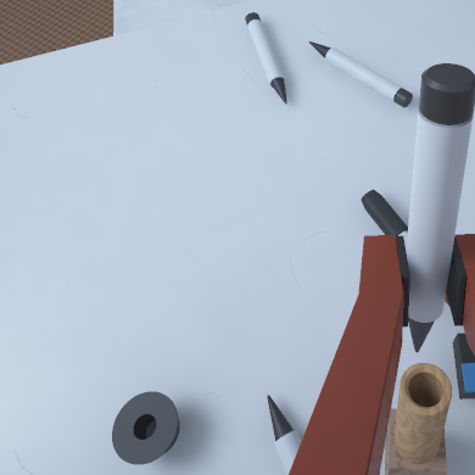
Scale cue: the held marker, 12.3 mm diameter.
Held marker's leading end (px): (416, 350)
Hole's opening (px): (425, 387)
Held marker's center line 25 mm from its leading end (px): (423, 298)
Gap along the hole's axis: 37 mm
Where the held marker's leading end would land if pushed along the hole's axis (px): (409, 403)
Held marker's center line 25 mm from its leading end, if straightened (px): (422, 305)

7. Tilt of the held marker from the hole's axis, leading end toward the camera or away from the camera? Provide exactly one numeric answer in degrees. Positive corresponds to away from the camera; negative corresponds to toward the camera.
-6

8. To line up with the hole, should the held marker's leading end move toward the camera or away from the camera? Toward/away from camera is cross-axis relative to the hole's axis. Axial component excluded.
Away

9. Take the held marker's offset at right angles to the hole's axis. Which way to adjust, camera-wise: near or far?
Far.

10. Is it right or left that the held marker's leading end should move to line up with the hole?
Right

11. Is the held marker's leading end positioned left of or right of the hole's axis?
Left
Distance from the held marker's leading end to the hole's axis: 9 mm
